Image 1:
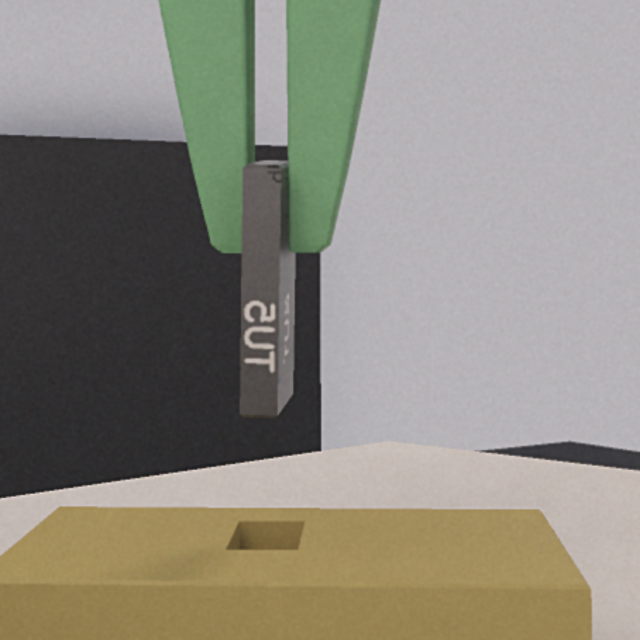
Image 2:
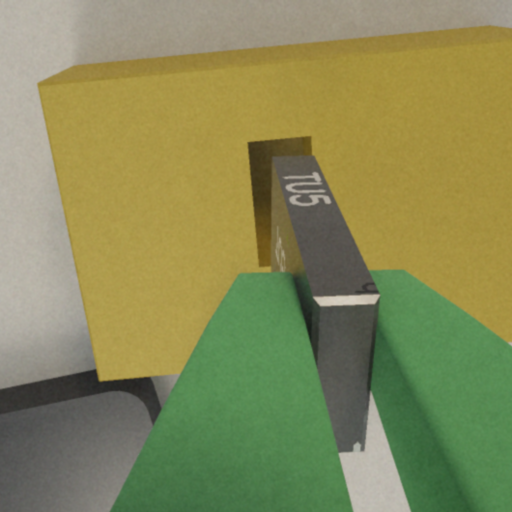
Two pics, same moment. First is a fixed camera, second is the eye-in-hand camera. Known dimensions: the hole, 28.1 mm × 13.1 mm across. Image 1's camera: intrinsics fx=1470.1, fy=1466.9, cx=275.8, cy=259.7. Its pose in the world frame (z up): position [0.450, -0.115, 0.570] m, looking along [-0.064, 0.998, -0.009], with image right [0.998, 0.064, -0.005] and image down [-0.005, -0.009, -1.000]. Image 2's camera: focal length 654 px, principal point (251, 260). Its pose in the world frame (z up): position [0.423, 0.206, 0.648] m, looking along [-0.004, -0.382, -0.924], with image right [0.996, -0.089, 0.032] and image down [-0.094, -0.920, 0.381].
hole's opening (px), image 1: (267, 534)
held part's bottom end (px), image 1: (267, 406)
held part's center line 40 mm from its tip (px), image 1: (270, 201)
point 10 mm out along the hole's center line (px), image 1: (266, 482)
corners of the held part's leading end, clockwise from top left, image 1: (260, 396), (289, 397), (274, 418), (243, 417)
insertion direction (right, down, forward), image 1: [0.01, 1.00, 0.01]
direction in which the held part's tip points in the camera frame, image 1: [-0.01, 0.99, 0.10]
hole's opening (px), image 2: (284, 204)
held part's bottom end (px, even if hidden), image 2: (291, 214)
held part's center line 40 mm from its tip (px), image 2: (330, 345)
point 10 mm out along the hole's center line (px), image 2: (288, 219)
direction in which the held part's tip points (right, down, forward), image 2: [-0.07, -0.46, 0.88]
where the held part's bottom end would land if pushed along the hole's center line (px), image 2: (281, 178)
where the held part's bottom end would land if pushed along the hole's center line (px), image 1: (268, 529)
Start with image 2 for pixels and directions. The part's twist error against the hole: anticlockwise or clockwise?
The twist error is clockwise.
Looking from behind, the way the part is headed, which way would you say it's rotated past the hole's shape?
Clockwise.
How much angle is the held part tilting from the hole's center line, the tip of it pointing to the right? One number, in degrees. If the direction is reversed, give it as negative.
0
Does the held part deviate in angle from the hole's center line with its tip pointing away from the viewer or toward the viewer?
toward
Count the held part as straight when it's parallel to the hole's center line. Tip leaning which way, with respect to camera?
Toward the camera.
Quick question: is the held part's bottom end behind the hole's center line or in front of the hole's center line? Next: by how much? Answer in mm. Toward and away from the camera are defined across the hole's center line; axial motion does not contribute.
in front, 6 mm
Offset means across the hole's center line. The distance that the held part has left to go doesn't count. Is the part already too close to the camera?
Yes
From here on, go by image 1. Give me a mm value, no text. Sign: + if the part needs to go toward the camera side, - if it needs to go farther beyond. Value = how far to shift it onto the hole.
6
